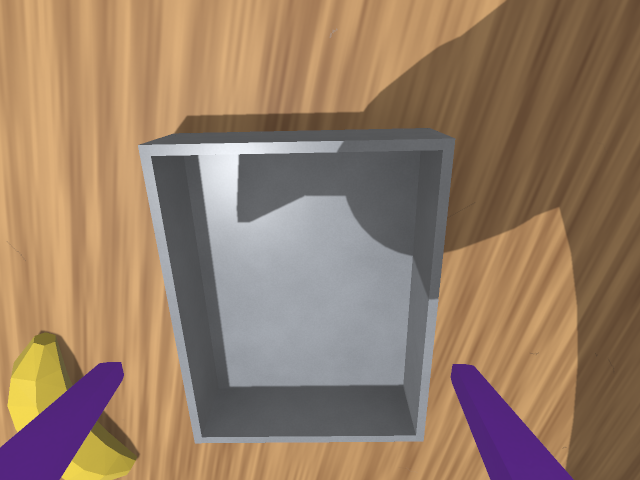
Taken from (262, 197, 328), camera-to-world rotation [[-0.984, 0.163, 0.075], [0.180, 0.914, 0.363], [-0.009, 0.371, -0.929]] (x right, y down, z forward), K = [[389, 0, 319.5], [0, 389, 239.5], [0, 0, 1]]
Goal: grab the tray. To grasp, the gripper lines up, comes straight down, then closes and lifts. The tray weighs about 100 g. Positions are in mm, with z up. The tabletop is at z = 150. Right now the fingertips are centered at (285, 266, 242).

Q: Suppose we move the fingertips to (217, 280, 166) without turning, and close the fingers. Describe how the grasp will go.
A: It's held firmly, and lifts cleanly.

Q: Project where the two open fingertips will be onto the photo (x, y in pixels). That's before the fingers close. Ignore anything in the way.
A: (353, 257) and (551, 258)

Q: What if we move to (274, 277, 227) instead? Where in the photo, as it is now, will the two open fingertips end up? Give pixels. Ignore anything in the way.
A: (190, 356) and (473, 357)

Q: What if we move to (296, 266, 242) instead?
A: (86, 373) and (412, 375)

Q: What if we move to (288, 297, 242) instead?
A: (151, 450) and (448, 452)

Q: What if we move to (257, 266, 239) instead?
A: (224, 345) and (549, 347)

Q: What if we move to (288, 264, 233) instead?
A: (124, 342) and (428, 343)
